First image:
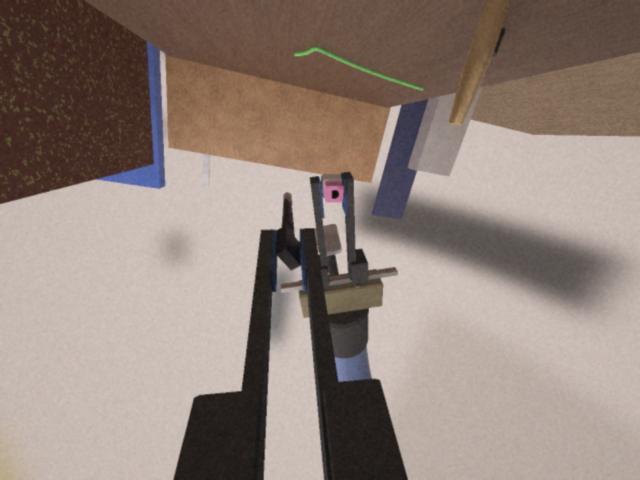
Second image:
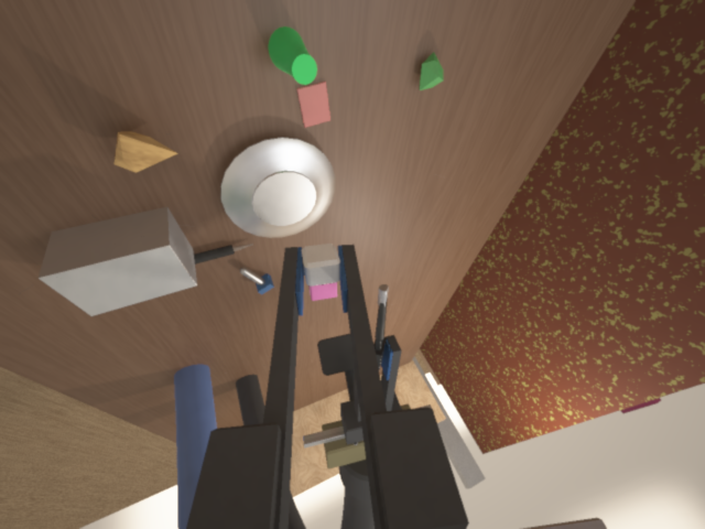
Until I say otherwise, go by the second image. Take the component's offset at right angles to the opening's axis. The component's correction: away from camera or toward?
Toward the camera.
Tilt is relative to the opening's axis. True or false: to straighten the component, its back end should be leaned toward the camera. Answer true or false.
false
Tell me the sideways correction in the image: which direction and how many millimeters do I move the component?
Left, 33.6 mm
